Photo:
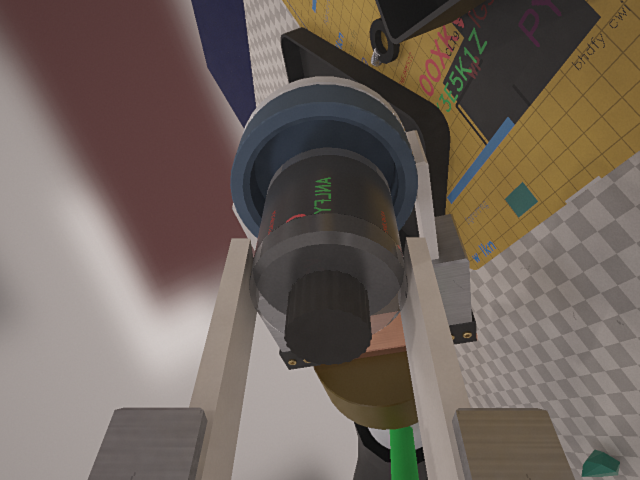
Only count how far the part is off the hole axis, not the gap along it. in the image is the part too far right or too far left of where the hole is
too far right
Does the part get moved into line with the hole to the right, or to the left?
left
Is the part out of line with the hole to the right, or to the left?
right
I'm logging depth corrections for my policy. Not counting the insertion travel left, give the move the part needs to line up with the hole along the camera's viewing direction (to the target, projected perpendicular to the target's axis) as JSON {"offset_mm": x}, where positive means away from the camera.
{"offset_mm": -1.0}
